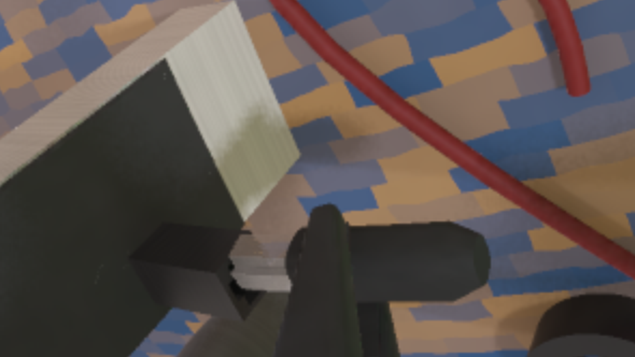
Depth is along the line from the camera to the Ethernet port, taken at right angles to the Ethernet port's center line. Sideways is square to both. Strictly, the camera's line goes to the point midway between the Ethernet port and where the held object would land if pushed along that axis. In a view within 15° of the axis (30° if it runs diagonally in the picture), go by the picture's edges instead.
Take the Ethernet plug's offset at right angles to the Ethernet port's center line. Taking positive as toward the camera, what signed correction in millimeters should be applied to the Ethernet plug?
-1.7 mm
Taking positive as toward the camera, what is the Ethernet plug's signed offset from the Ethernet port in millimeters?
+1.7 mm
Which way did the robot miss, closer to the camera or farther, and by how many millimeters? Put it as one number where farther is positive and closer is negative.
-1.7 mm
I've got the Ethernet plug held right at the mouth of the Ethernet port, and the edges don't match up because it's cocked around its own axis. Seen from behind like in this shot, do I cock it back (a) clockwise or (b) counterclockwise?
a
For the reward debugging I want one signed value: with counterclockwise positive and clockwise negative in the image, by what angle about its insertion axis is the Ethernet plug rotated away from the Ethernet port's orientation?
7°
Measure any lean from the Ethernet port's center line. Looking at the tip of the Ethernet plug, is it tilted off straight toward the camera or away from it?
Toward
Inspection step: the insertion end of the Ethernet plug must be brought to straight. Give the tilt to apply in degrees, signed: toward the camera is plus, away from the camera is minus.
-4°
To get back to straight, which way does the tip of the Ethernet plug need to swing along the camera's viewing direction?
Away from the camera
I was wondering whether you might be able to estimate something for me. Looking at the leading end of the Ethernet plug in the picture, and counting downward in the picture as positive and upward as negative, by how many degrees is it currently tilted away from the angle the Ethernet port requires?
+4°
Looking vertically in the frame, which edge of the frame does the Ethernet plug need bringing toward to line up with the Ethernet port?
The bottom edge
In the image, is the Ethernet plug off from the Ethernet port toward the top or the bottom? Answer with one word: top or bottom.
top
